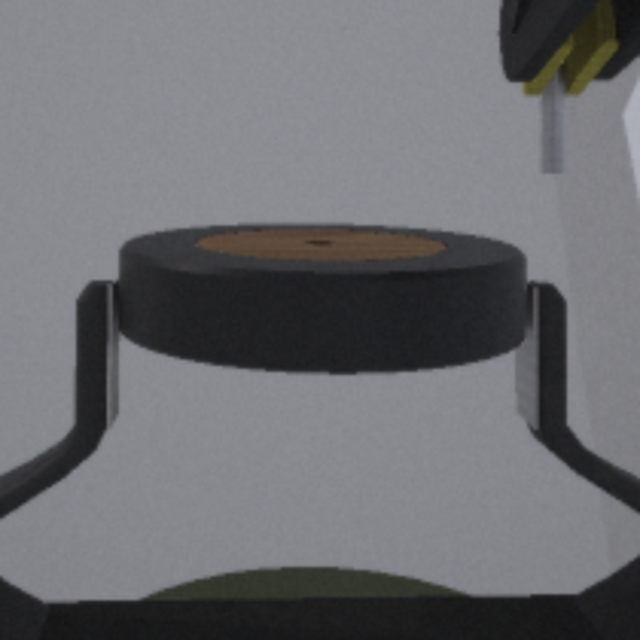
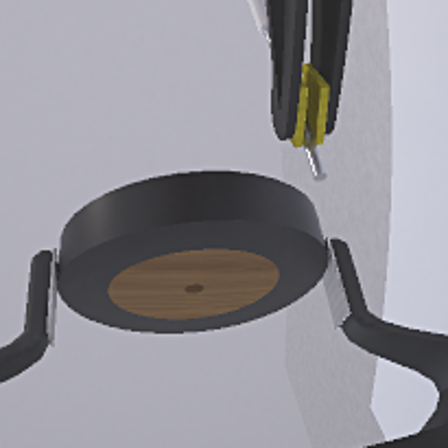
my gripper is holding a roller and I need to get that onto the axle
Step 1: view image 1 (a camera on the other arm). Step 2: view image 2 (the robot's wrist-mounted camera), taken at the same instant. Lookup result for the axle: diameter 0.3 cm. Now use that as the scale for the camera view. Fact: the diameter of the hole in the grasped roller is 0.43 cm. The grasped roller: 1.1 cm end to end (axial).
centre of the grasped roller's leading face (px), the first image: (320, 242)
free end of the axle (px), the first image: (553, 173)
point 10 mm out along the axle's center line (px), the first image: (553, 250)
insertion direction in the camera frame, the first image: [0.01, -1.00, 0.03]
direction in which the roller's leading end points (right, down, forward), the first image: [0.01, -1.00, -0.01]
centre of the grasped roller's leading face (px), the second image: (190, 243)
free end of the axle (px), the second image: (320, 177)
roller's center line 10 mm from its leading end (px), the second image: (193, 285)
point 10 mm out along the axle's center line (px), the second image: (332, 213)
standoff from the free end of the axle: 10 mm
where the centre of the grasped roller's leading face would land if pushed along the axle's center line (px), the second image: (186, 206)
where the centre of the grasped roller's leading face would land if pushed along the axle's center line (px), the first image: (321, 171)

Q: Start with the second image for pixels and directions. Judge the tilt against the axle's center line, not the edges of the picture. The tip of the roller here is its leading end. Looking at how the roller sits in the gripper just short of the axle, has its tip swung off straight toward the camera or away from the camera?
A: Its tip has swung 2.2° toward the camera.

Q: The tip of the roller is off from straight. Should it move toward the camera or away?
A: away

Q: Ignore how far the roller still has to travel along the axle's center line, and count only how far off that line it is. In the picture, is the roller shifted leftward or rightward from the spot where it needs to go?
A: It's shifted leftward.

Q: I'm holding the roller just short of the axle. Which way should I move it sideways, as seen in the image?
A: Right.
